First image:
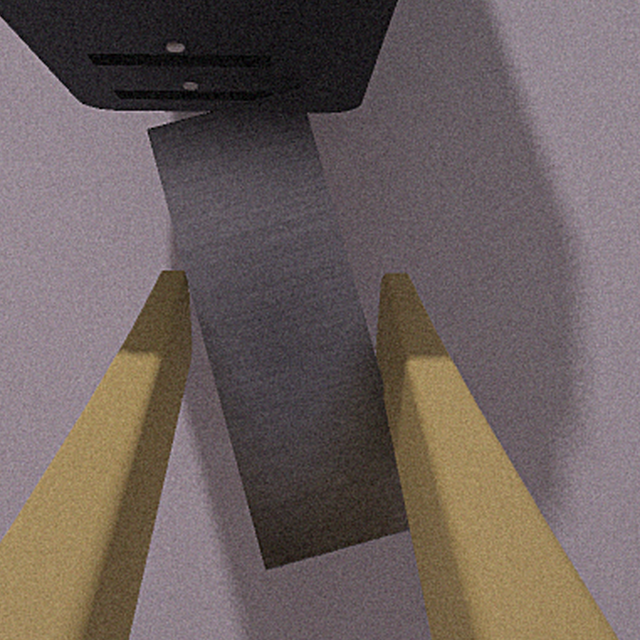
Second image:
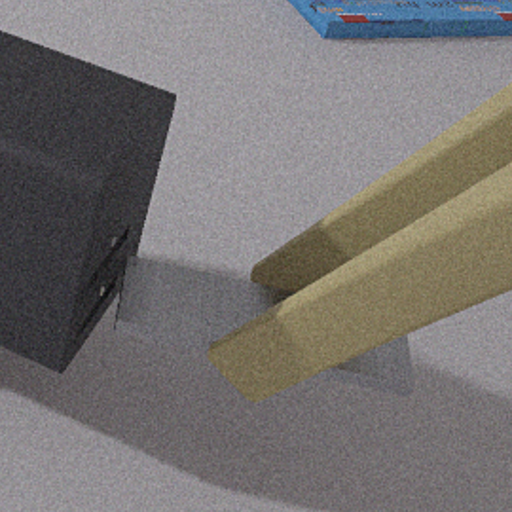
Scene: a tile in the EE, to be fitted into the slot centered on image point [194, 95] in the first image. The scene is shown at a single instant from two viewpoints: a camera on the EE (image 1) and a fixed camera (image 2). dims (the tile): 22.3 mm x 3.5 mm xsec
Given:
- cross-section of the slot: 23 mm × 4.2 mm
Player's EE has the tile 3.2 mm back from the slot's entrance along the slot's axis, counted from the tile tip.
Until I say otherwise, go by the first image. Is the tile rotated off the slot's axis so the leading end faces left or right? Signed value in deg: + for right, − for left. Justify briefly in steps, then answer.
Leading end at (224, 111)
50 mm back along its center line: (318, 452)
If it were straight, that would be at (218, 465)
The difference has a component of 98.4 px right
At about 7.15 px/mm, that's 98.4 / 7.15 = 13.8 mm
Its tail end leans asin(13.8 / 50) = 16° that way, so its leading end points left
Final answer: -16
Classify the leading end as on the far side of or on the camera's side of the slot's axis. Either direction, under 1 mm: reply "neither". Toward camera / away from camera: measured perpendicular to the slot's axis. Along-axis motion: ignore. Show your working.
The first image: leading end at (224, 111), slot at (194, 95)
The second image: leading end at (120, 291), slot at (96, 307)
Let g be the gap along the axis, d the offset away from the first image's camera, and s the offset to the right in the first image
s ≈ 4.3 mm
In the first image it looks 2.0 mm out along the axis: 0.95 g + 0.3 d - 0.01 s = 2.0
In the second image it looks -5.3 mm across the axis (down is positive): 0.81 d - 0.59 s = -5.3
Solving: g = 3.2 mm, d = -3.4 mm
Final answer: Camera's side
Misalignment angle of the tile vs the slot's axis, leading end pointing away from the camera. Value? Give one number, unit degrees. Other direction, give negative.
2
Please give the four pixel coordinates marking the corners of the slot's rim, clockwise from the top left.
(113, 90), (272, 92), (273, 100), (119, 99)
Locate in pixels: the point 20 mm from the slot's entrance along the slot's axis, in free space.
(192, 230)
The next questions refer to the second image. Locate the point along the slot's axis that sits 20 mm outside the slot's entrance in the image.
(180, 344)
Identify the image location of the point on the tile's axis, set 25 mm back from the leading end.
(232, 316)
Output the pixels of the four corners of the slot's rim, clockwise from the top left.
(118, 272), (114, 286), (73, 345), (76, 331)
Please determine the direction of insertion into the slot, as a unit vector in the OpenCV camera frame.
[-0.88, -0.37, 0.29]
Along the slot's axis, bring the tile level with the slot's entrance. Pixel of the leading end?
(107, 286)
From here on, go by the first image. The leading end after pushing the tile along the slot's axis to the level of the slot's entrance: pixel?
(224, 89)
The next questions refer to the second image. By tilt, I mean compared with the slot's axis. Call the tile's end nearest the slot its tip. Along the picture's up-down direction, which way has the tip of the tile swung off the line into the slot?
Downward
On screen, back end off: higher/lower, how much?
Higher, 11°
